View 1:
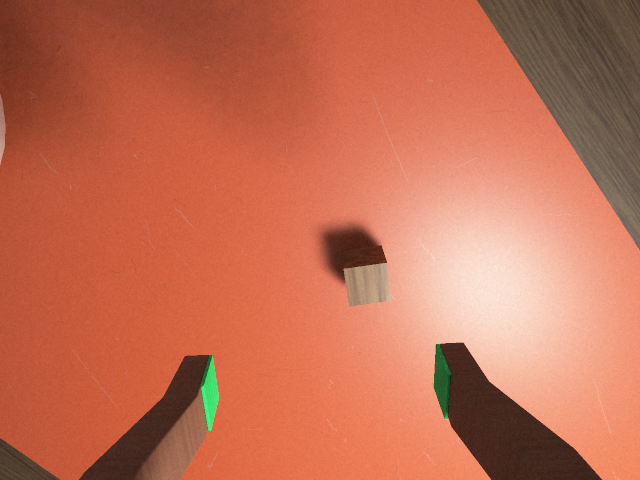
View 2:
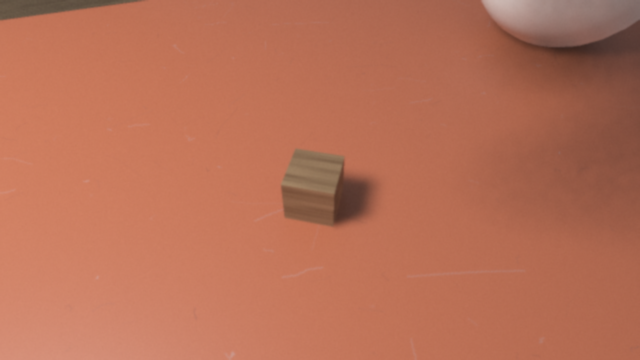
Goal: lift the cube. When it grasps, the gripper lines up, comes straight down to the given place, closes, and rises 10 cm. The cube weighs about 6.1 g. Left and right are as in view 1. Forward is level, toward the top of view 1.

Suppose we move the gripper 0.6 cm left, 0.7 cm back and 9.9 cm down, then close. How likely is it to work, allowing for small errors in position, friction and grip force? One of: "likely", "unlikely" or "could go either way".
unlikely
